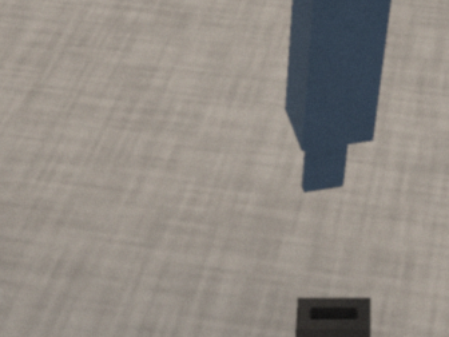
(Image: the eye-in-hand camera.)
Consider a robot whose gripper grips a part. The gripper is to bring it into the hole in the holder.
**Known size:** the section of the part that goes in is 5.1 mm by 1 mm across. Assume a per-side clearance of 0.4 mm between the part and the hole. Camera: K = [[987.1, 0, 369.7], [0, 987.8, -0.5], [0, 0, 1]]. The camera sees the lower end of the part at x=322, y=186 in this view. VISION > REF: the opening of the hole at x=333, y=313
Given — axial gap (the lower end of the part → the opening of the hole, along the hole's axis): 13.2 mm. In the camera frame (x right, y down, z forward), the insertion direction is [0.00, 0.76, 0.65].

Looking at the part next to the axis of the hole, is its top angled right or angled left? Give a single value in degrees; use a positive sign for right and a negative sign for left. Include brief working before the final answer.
Tip at x=322, y=186
20 mm back along its center line: x=335, y=50
If it were straight, that would be at x=316, y=67
The difference has a component of 20.0 px right
At about 9.3 px/mm, that's 20.0 / 9.3 = 2.2 mm
Its top leans asin(2.2 / 20) = 6° that way, so its tip points left
So: 6

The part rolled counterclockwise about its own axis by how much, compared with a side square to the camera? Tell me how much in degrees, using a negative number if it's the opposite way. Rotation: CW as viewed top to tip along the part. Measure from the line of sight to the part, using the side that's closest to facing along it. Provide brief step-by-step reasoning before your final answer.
Across its tip, its midline runs from x=301, y=190 to x=342, y=183
Square to the camera, that would run from x=301, y=185 to x=343, y=188
So it's rolled about 20° counterclockwise
So: 20

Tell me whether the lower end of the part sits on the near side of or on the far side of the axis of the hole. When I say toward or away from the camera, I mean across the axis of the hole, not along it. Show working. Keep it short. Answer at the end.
Tip at x=322, y=186, hole at x=333, y=313
Gap along the axis ≈ 13.2 mm
Pushed straight in, it lands at x=325, y=252
Its miss has a component of 61.6 px to the far side
Scale that way ≈ 6.94 px/mm
Offset = 61.6 / 6.94 = 8.9 mm
So: far side

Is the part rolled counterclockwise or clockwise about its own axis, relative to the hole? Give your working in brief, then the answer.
Across its tip, its midline runs from x=301, y=190 to x=342, y=183
Matched to the hole, that would run from x=301, y=185 to x=343, y=188
So it's rolled about 18° counterclockwise
So: counterclockwise

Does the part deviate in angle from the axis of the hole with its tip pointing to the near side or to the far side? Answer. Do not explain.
near side

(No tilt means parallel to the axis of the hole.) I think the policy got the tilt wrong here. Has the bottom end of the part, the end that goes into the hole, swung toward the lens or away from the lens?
toward

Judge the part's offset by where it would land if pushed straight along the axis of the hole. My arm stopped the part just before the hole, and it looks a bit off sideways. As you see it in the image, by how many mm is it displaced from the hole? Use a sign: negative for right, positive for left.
+0.6 mm

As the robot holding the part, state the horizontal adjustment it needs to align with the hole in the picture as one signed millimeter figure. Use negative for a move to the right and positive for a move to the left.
-0.6 mm

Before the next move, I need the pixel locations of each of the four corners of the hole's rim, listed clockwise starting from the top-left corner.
x=310, y=307, x=357, y=307, x=357, y=319, x=309, y=319

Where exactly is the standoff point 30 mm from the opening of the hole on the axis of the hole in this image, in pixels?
x=326, y=150

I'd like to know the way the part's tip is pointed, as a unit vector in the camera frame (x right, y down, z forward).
[-0.10, 0.84, 0.53]
